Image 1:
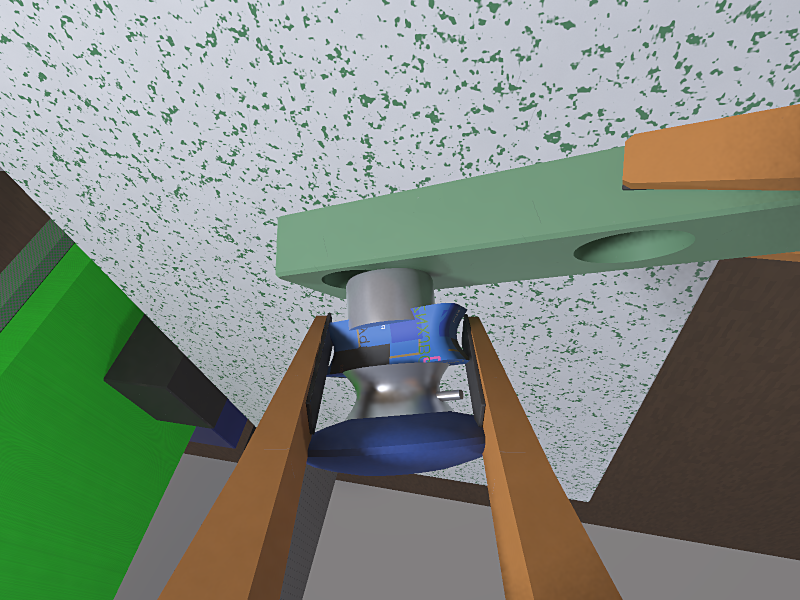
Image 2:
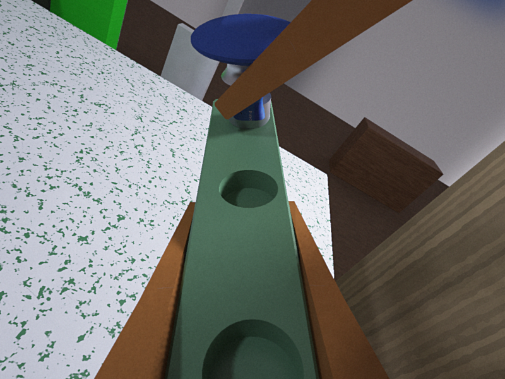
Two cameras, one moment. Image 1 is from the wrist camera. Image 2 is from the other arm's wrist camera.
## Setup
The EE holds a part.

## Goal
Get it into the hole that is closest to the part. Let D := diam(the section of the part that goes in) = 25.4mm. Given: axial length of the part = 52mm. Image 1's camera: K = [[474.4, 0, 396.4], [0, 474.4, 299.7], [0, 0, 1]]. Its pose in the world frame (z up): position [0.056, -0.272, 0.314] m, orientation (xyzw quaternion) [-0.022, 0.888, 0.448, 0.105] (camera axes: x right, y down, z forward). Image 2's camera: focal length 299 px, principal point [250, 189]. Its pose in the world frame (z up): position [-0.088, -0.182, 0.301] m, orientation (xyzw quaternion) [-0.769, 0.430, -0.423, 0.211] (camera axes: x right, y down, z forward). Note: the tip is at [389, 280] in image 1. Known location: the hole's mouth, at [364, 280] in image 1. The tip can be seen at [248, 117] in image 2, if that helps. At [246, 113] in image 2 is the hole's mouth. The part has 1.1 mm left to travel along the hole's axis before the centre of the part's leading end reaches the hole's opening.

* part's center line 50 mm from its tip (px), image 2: [249, 27]
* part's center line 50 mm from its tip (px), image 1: [403, 459]
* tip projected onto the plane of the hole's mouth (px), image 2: [248, 119]
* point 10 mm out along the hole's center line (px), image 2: [246, 97]

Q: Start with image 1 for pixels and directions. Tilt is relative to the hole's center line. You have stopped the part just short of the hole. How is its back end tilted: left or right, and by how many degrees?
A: Right, 4.0°

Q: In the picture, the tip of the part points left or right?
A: left
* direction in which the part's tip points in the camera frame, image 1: [-0.08, -0.97, 0.23]

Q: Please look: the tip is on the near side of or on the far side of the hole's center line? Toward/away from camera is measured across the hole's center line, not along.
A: near side

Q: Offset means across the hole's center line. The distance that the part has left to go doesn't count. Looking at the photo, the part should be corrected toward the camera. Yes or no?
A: No
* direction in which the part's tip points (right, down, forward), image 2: [-0.01, 0.71, 0.71]

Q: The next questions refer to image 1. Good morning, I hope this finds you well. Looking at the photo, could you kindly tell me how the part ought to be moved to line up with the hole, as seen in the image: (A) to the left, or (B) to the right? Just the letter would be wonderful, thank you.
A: A

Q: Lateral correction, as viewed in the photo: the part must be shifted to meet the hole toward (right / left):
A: Left

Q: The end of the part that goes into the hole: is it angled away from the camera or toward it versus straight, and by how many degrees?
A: Away from the camera, 2.5°

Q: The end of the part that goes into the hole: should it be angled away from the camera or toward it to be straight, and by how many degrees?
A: Toward the camera, 2.5°
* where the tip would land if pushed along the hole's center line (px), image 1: [389, 276]

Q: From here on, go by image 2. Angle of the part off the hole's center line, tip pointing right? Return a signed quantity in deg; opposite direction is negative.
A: -0.4
